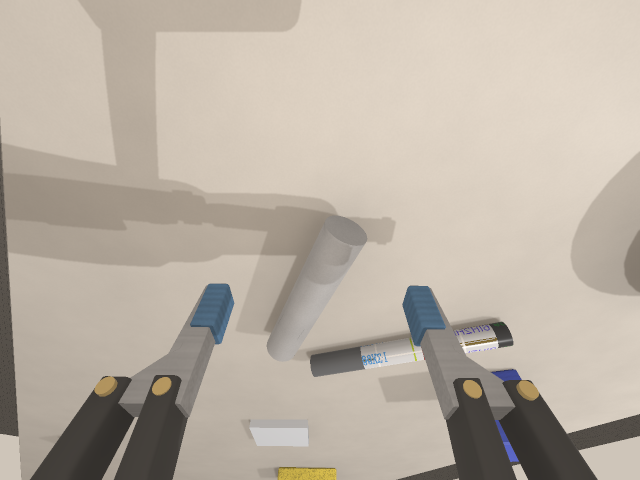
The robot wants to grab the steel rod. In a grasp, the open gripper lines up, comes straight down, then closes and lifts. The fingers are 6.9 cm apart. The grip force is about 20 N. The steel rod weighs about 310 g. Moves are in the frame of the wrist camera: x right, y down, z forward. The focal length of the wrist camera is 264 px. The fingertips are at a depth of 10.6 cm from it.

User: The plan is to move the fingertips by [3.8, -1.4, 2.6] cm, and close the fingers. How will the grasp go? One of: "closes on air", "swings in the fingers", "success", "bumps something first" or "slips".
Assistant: bumps something first
